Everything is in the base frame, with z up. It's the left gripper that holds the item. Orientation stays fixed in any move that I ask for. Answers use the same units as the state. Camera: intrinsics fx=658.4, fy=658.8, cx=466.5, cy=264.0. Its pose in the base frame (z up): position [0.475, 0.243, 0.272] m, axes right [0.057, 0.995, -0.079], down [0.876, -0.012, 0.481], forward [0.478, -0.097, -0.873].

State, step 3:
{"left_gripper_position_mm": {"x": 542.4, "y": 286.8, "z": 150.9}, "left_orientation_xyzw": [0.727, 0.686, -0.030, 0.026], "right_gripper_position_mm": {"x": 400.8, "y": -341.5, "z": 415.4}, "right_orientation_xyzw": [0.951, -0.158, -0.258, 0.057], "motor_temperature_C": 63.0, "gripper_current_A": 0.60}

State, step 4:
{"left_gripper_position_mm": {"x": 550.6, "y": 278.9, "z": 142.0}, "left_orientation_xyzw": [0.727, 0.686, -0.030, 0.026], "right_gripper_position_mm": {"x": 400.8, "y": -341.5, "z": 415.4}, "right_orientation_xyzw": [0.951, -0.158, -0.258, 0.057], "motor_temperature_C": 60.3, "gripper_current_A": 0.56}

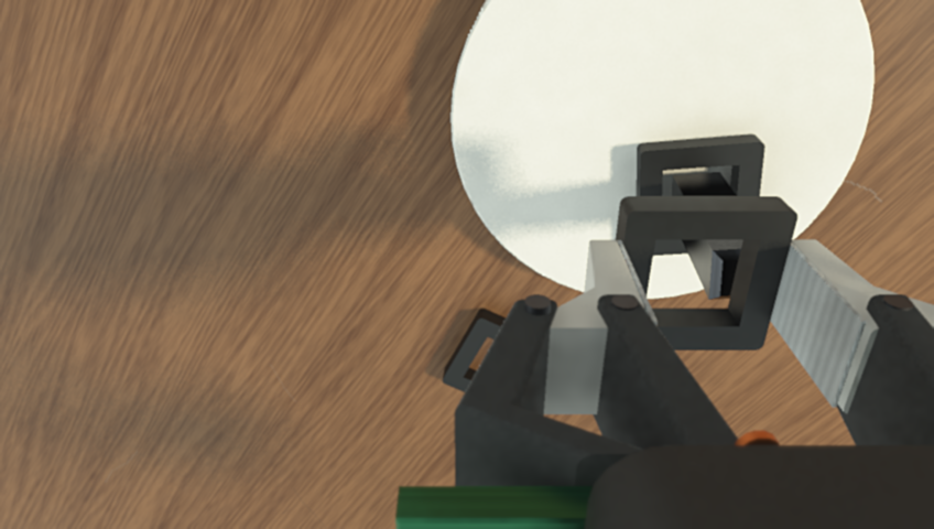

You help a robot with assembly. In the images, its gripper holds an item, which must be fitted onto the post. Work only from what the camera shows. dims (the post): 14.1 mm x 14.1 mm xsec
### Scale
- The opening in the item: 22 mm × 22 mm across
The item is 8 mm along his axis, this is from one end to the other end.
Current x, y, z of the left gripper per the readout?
{"x": 550.6, "y": 278.9, "z": 142.0}
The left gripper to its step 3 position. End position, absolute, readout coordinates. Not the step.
{"x": 542.4, "y": 286.8, "z": 150.9}
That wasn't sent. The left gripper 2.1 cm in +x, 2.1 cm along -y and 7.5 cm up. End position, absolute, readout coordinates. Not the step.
{"x": 571.6, "y": 257.9, "z": 217.0}
